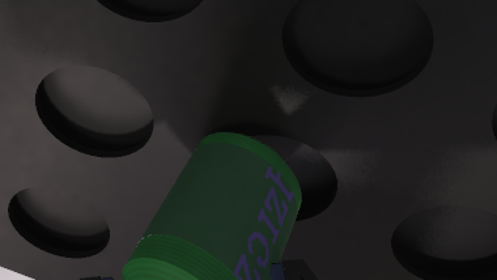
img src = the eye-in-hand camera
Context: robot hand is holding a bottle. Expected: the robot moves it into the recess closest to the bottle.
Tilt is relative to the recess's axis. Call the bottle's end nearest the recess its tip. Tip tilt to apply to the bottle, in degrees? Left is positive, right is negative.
+17°

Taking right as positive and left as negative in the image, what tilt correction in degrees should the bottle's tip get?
-17°

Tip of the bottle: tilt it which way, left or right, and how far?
17° to the left

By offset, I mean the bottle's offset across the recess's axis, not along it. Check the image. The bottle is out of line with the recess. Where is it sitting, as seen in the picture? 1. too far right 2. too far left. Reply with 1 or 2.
2

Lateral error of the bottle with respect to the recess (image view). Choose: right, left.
Left

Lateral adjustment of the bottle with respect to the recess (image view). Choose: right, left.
Right

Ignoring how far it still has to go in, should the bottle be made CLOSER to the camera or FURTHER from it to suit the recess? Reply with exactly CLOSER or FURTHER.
FURTHER
